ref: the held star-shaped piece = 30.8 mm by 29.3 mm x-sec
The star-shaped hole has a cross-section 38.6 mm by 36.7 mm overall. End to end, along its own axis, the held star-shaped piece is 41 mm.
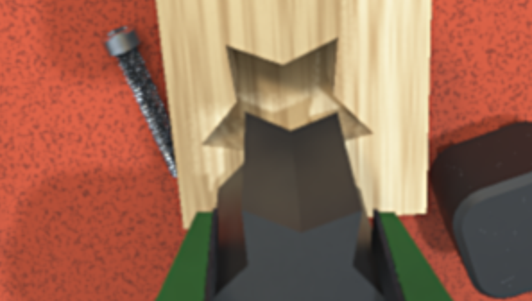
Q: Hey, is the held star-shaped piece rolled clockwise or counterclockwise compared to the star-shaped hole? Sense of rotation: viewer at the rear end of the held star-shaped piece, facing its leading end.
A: Clockwise

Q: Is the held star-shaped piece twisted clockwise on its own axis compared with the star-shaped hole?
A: Yes

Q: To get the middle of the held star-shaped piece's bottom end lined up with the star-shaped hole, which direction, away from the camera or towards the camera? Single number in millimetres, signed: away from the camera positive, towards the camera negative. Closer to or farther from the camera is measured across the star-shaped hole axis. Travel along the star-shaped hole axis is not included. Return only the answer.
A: -8.7

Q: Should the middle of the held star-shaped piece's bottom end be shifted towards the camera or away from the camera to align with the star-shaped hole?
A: Towards
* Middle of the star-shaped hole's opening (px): (285, 113)
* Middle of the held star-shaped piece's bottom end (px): (289, 168)
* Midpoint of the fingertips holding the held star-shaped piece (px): (294, 226)
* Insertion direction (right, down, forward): [-0.01, -0.41, 0.91]
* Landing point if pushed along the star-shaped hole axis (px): (287, 149)
